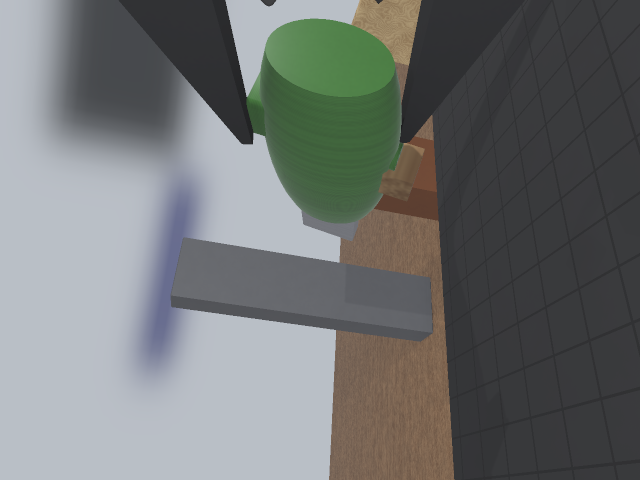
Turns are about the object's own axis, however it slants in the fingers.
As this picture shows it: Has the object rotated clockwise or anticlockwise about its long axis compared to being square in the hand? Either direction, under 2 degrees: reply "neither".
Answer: clockwise
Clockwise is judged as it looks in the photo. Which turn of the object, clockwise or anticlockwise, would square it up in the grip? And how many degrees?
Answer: anticlockwise, 21 degrees
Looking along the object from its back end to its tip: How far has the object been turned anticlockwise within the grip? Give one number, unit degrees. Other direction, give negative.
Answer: -21
